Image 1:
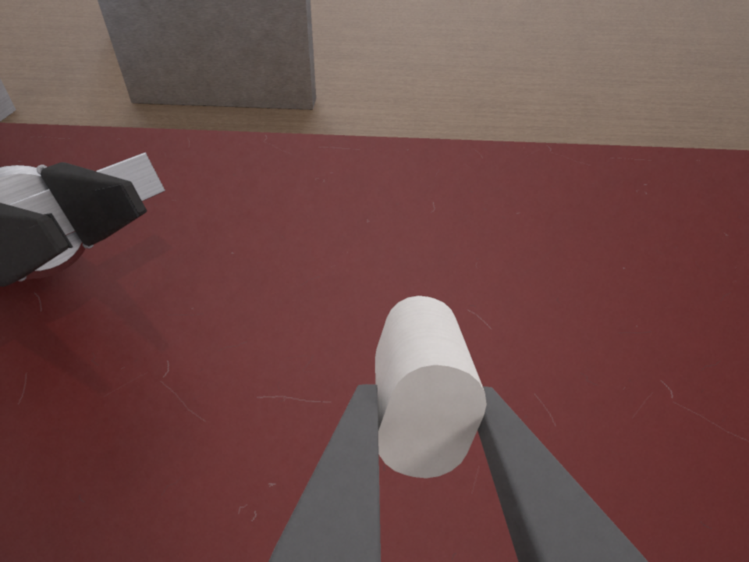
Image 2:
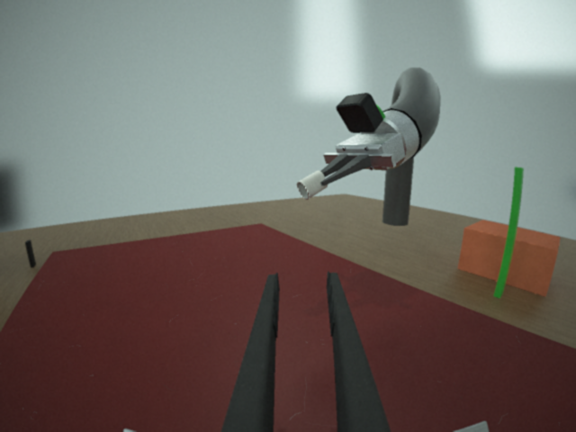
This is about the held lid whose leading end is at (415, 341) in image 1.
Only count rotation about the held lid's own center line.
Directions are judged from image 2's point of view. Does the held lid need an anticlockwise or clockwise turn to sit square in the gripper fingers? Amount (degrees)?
15° clockwise
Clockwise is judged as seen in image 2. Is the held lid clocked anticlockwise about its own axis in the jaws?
yes
